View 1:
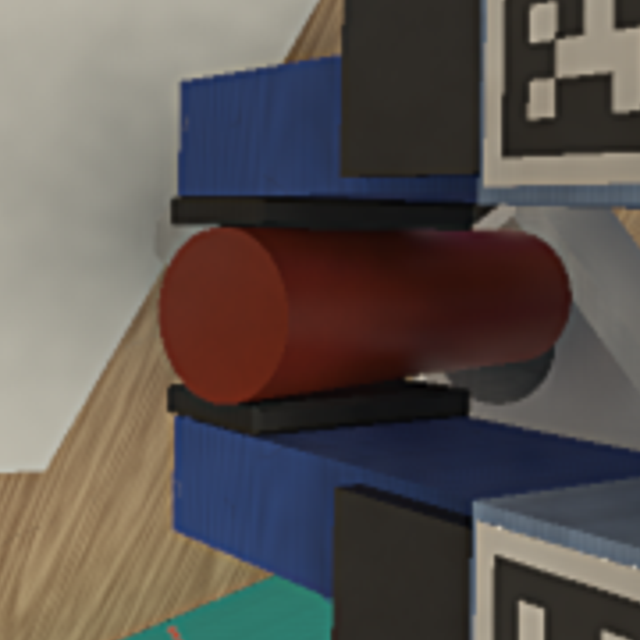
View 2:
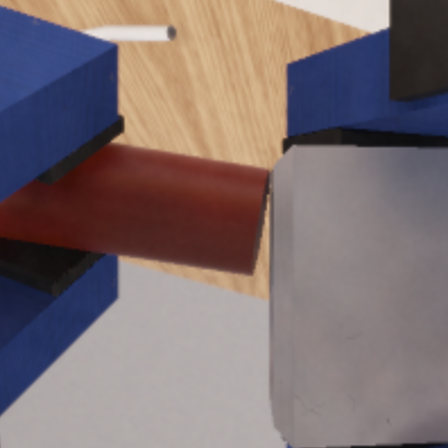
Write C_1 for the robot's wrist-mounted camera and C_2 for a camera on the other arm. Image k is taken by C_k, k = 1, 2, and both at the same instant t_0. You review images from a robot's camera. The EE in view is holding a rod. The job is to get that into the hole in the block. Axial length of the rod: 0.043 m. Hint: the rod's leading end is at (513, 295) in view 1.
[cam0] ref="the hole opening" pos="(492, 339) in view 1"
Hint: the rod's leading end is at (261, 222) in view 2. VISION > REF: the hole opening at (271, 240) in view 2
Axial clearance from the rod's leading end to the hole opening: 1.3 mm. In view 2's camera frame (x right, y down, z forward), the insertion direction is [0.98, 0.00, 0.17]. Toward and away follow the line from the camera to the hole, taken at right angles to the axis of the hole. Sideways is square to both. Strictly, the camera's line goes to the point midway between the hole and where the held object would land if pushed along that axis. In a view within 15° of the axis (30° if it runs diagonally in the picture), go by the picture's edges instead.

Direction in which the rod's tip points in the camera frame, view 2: [0.98, 0.16, 0.10]

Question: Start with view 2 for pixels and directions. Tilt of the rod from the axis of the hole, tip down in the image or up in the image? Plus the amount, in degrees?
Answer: Down, 9°
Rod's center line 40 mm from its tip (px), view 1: (248, 313)
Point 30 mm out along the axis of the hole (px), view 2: (22, 240)
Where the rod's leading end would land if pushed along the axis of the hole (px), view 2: (272, 222)
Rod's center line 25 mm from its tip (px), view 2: (51, 188)

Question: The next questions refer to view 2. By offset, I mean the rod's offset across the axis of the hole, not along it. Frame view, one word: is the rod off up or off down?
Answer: up

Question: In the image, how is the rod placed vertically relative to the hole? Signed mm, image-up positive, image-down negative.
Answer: +2.2 mm

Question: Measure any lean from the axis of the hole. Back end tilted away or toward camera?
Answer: away

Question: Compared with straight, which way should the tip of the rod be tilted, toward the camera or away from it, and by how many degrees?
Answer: Away from the camera, 4°
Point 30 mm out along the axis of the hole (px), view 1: (355, 395)
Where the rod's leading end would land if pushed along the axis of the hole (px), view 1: (517, 294)

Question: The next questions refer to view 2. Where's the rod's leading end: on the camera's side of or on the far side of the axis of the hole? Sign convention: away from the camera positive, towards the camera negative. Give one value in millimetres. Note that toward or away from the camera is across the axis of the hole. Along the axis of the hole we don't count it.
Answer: -5.2

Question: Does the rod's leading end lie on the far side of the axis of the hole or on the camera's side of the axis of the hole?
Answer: Camera's side
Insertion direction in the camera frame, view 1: [0.48, -0.08, 0.88]

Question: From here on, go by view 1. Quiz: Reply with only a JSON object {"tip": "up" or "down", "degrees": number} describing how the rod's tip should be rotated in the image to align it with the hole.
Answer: {"tip": "up", "degrees": 8}

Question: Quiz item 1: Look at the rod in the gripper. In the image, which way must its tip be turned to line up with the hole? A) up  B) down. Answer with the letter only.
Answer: A
